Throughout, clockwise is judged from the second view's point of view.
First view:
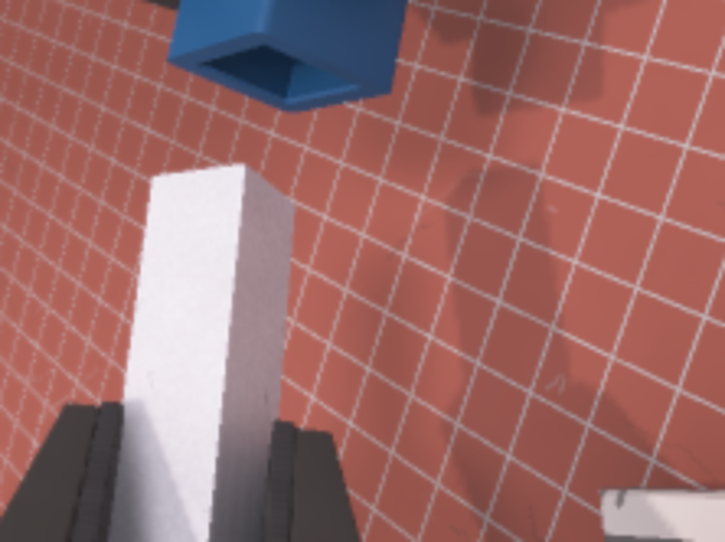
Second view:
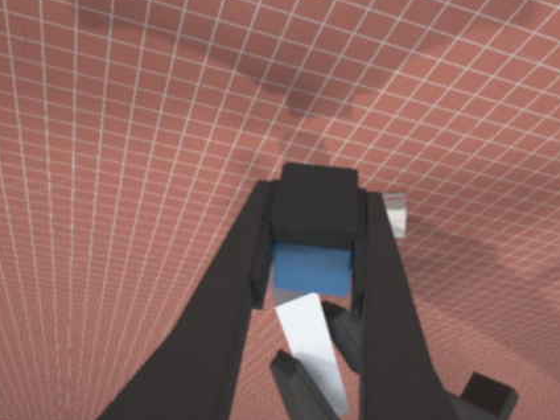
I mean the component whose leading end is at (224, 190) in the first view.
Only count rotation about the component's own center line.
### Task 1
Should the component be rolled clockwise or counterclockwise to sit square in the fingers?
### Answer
Counterclockwise
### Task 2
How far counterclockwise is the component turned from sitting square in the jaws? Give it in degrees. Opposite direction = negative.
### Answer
-30
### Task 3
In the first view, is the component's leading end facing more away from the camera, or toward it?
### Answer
Away
